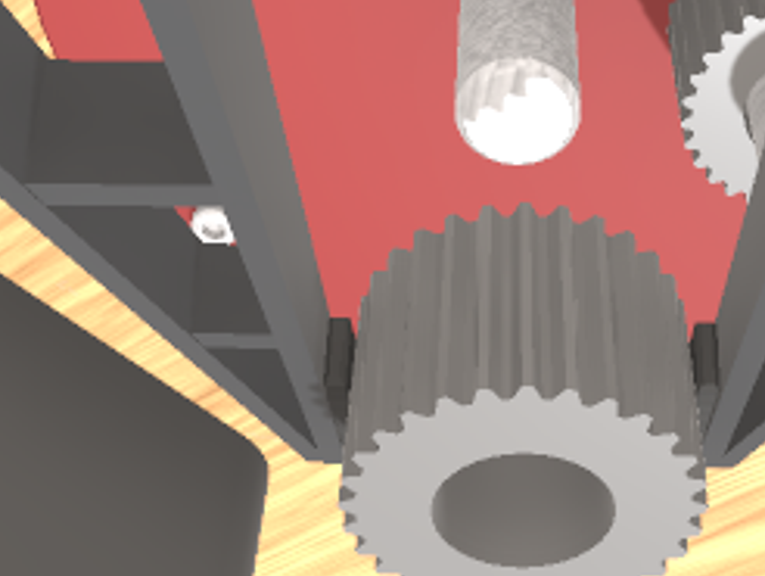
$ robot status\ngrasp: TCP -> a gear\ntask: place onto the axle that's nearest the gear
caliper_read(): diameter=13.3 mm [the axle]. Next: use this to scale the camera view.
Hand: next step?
It's lined up and straight, so guide it straight on.
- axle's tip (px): (517, 118)
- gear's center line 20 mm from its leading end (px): (523, 511)
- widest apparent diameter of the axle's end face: 106 px
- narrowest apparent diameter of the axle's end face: 90 px
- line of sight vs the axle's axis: 35°
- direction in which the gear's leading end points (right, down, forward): [0.00, -0.76, 0.65]
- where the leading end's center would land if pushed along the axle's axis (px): (519, 119)
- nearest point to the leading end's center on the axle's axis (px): (519, 332)
